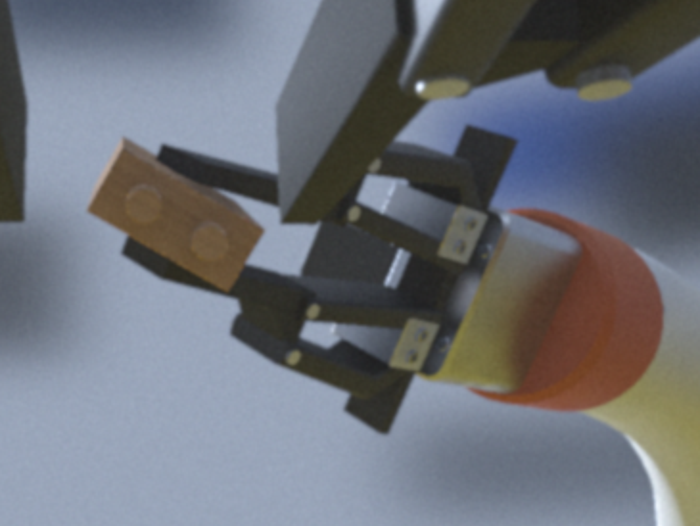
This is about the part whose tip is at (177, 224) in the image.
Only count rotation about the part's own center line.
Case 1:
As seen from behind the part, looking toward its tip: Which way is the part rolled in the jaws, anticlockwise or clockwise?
Anticlockwise

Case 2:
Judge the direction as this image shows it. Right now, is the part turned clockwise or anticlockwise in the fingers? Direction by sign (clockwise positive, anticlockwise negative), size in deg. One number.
10

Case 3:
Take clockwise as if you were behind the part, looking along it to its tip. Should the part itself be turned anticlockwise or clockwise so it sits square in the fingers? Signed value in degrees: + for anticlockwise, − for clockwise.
-10

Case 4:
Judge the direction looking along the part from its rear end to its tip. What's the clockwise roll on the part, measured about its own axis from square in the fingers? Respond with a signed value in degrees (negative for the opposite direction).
-10
